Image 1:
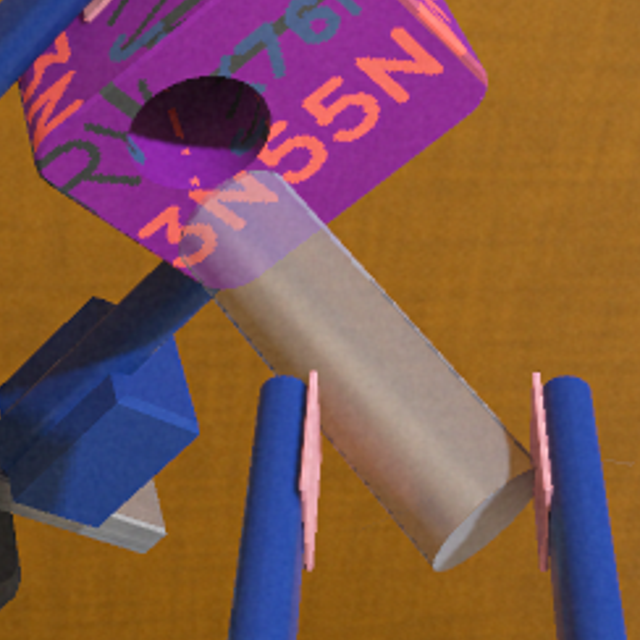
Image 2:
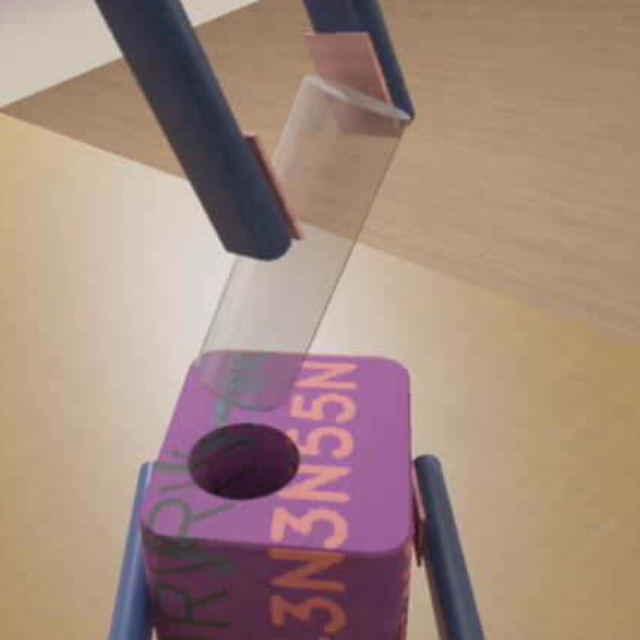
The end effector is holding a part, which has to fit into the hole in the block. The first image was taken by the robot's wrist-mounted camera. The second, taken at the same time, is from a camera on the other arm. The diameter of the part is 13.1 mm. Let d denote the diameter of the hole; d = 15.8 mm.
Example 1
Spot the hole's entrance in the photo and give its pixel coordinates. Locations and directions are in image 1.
[200, 133]

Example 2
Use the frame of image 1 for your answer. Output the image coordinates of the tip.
[228, 213]

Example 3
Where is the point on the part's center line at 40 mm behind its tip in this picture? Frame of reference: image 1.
[486, 515]

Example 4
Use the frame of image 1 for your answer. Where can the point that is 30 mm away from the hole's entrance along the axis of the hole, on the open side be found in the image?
[269, 339]

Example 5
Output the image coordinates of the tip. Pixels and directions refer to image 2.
[239, 385]

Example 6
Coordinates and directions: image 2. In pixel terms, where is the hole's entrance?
[243, 459]

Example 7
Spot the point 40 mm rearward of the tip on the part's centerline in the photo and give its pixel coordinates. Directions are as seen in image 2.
[356, 100]

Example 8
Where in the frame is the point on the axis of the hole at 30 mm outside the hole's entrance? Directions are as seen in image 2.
[231, 272]

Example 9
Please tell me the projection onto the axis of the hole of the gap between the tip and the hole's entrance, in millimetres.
13 mm

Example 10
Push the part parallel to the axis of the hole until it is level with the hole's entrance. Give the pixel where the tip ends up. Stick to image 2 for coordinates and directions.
[244, 459]

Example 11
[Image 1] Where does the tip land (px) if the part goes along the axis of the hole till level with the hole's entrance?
[200, 133]

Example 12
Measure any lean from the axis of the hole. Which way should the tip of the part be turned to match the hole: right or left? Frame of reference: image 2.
Right

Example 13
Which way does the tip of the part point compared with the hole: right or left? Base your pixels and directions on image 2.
Left

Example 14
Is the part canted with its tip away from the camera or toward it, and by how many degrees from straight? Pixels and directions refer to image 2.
Tip toward the camera, 7.0°

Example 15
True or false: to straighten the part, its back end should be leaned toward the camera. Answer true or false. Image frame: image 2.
true

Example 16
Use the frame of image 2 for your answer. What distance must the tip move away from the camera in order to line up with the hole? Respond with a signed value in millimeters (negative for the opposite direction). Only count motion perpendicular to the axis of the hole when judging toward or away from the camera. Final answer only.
0

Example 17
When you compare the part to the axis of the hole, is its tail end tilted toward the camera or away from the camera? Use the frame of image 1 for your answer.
Away

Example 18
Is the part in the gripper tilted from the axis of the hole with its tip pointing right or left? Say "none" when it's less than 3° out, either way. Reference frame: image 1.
Left
